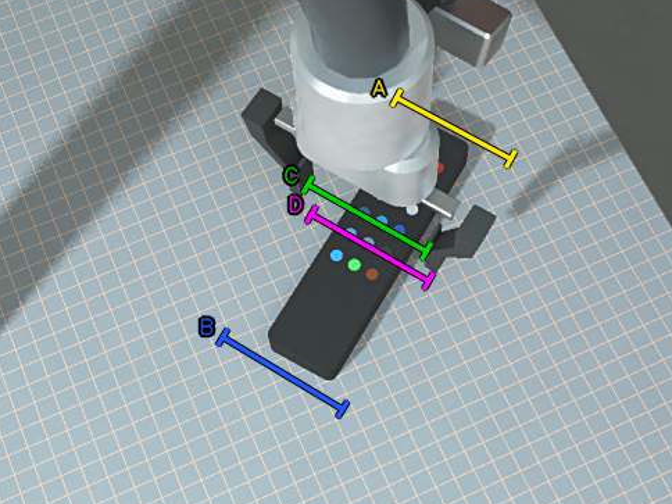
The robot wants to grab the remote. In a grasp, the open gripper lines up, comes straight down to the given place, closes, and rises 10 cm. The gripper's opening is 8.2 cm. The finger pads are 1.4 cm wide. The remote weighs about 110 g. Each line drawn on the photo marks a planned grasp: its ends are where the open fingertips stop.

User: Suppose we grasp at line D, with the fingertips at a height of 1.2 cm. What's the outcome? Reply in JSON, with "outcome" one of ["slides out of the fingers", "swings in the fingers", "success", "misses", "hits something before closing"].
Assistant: {"outcome": "success"}
